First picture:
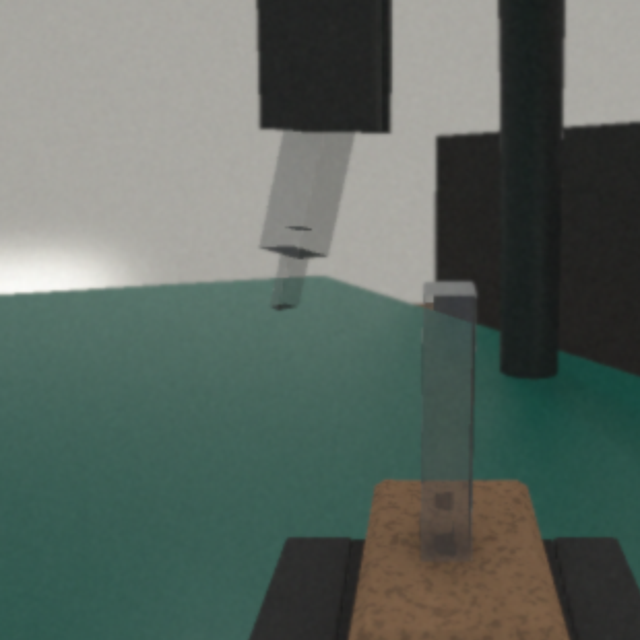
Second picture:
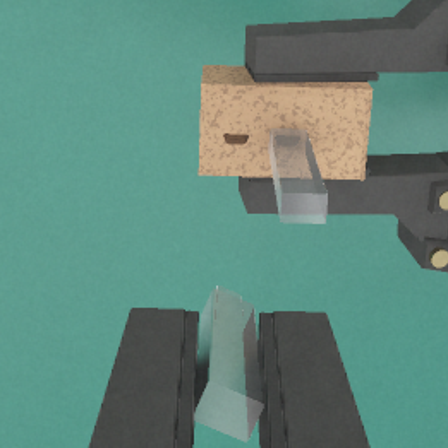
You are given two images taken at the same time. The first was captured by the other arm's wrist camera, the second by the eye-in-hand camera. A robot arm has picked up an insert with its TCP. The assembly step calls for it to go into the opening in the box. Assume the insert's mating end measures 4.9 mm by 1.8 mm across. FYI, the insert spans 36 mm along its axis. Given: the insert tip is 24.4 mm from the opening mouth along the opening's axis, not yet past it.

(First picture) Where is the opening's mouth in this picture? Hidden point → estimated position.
(443, 500)
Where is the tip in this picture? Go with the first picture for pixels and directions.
(282, 306)
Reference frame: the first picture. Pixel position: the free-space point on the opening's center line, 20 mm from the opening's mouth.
(446, 345)
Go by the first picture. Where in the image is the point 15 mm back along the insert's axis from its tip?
(308, 188)
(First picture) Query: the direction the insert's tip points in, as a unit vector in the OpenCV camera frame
[-0.23, 0.97, 0.10]
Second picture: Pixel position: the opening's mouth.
(236, 139)
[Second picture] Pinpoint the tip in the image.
(227, 294)
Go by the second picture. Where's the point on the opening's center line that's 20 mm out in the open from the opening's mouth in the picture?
(238, 182)
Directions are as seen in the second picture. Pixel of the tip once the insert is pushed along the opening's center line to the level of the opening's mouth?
(226, 225)
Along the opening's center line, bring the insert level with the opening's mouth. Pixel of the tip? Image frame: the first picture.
(284, 496)
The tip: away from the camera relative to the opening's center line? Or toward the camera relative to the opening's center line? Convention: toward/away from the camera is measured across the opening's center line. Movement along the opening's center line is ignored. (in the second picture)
Away
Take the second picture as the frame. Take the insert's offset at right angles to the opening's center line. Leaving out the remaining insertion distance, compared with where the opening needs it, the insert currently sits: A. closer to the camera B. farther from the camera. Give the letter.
B
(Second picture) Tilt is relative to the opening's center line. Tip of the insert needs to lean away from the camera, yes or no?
No
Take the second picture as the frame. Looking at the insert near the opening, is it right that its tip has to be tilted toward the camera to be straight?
Yes
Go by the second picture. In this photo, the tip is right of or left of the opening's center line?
Left
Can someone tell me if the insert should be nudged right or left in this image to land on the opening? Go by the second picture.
It should be nudged right.
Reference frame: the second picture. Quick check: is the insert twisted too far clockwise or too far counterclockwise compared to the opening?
clockwise
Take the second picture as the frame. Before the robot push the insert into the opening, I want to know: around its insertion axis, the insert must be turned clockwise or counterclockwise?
Counterclockwise
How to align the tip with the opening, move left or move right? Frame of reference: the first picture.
Right
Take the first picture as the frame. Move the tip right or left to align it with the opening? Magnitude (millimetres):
19.9 mm right
